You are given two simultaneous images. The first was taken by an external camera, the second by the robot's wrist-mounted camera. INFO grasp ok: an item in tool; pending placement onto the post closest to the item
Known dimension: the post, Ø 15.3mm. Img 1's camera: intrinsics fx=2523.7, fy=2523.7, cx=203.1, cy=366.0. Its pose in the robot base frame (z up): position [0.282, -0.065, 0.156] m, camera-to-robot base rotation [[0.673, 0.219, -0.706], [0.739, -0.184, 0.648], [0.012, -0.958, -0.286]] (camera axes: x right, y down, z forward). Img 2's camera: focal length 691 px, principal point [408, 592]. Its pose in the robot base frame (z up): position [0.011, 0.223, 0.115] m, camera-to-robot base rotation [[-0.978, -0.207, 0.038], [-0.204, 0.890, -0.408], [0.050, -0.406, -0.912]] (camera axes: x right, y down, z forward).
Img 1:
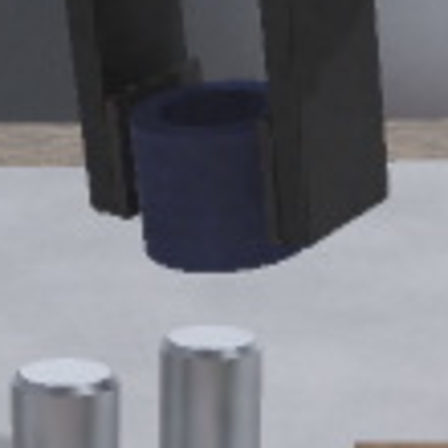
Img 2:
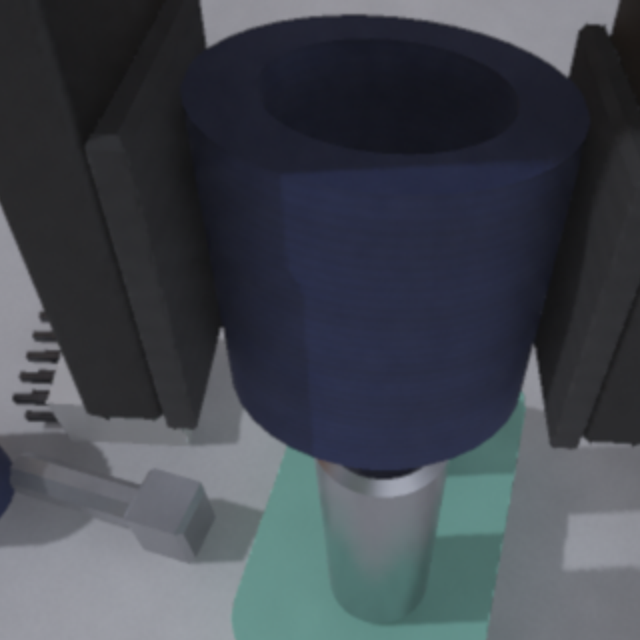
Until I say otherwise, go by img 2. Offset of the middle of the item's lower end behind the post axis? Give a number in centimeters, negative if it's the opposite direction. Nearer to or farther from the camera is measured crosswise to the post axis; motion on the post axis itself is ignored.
-0.4
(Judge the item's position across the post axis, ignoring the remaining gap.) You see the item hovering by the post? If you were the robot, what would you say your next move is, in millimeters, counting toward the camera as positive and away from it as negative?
-4 mm
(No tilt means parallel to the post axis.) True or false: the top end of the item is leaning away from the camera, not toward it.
True
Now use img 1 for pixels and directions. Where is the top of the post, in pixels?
[211, 337]
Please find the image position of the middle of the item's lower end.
[229, 241]
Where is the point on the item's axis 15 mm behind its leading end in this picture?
[219, 145]
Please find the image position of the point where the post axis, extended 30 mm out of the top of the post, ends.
[213, 136]
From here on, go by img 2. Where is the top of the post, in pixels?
[382, 429]
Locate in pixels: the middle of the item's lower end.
[378, 366]
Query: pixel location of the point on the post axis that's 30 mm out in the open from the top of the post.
[389, 154]
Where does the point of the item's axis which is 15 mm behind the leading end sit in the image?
[385, 186]
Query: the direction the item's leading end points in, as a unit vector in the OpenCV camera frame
[-0.07, 0.55, 0.83]
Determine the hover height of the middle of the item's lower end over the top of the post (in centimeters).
1.4 cm
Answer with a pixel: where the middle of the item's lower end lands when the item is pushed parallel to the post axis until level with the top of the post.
[377, 458]
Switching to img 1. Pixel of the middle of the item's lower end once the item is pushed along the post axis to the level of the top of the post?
[228, 332]
